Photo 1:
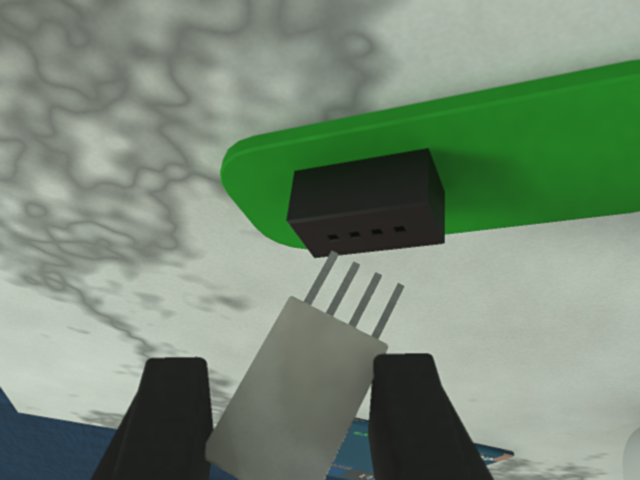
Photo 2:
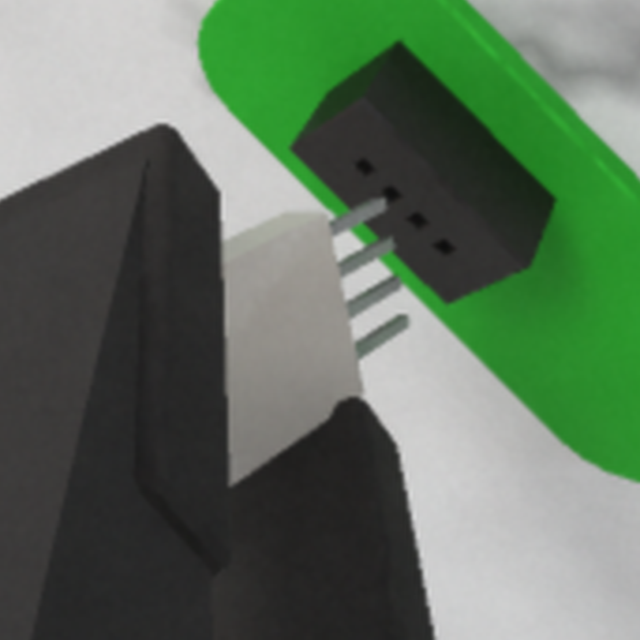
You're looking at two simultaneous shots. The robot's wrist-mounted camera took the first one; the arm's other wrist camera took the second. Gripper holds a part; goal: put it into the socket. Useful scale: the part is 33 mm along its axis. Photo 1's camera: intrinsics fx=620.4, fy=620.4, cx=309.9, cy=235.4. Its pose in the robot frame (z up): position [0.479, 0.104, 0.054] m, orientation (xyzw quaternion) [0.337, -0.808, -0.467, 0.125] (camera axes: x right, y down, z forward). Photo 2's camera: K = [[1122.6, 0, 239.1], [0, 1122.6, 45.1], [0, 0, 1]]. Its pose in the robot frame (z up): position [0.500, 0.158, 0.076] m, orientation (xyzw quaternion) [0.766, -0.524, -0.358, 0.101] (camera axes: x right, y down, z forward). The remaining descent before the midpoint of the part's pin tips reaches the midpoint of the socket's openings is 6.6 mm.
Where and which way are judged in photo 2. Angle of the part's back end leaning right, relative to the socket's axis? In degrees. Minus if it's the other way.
-21

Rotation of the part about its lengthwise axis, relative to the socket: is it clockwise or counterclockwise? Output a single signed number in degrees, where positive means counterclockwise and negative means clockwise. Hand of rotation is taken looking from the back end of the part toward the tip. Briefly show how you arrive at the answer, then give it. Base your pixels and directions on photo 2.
Across its tip, its midline runs from [379, 197] to [405, 325]
Matched to the socket, that would run from [360, 203] to [426, 323]
So it's rolled about 24° clockwise
Answer: -24

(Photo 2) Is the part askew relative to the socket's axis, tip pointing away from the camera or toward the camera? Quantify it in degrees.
10° away
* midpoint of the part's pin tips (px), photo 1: [367, 269]
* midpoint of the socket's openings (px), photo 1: [365, 234]
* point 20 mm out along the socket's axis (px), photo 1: [355, 359]
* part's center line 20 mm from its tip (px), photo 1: [301, 395]
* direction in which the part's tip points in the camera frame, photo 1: [0.47, -0.82, 0.34]
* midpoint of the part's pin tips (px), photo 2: [392, 262]
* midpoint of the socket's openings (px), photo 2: [404, 208]
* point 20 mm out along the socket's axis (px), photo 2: [319, 371]
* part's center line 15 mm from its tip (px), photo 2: [278, 328]
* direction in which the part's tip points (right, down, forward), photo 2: [0.69, -0.21, 0.70]
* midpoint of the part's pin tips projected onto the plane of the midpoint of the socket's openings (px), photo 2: [417, 213]
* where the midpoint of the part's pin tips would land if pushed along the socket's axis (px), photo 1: [370, 230]

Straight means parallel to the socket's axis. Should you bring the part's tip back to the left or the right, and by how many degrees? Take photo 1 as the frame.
The left, 22°
